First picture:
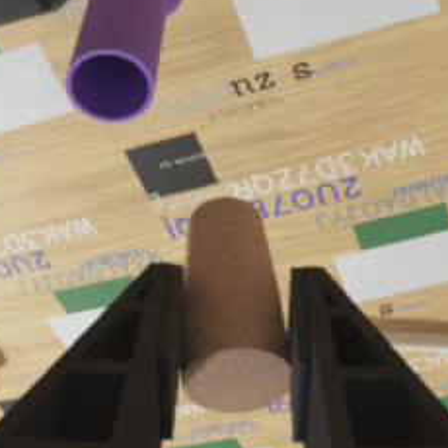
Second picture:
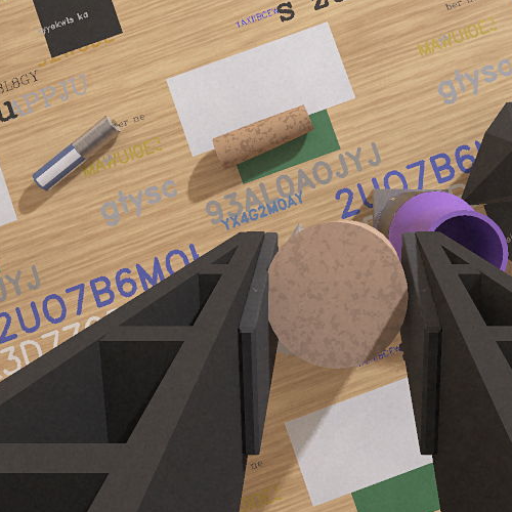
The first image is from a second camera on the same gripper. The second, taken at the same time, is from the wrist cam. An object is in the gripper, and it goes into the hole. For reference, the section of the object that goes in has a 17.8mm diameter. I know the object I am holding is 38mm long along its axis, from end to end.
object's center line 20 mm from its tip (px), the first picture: [231, 300]
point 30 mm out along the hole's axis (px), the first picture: [92, 171]
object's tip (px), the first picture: [225, 224]
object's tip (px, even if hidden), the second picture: [353, 264]
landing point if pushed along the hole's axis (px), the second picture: [351, 246]
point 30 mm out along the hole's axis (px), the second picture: [490, 266]
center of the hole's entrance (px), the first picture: [109, 87]
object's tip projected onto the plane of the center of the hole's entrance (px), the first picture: [229, 95]
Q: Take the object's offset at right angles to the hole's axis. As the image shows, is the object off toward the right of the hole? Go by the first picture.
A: Yes
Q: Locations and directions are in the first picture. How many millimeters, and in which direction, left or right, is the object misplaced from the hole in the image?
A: 28 mm, right
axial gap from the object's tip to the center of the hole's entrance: 43 mm
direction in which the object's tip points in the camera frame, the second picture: [0.08, 0.08, 0.99]
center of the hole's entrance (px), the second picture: [465, 253]
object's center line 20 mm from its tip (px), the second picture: [345, 277]
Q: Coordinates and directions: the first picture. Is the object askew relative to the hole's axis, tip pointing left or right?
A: left
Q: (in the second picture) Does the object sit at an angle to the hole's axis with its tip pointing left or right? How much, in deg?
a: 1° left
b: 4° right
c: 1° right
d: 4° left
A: b
